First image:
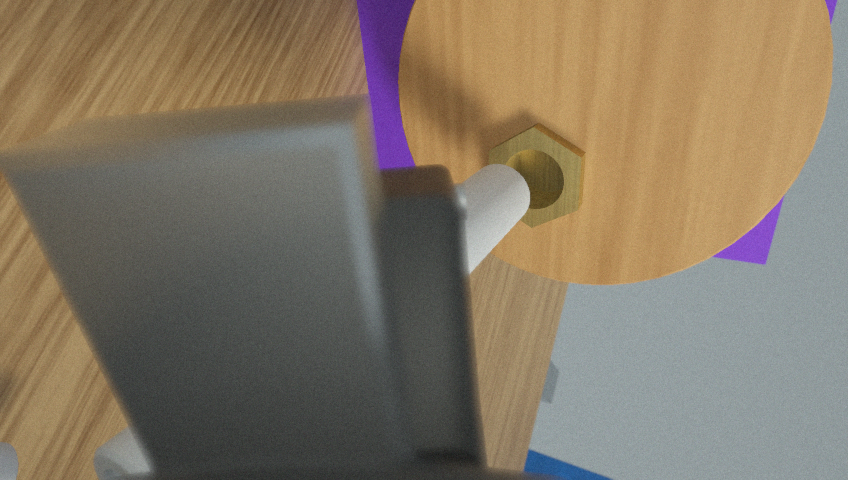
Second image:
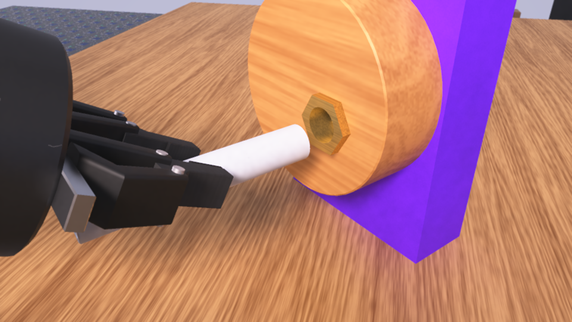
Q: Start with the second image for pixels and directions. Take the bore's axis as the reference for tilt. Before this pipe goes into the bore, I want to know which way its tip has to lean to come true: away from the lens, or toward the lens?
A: Away from the lens
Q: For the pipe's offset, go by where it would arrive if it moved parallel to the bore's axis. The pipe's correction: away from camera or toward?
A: Toward the camera.
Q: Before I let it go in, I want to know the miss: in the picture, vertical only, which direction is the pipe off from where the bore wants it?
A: Down
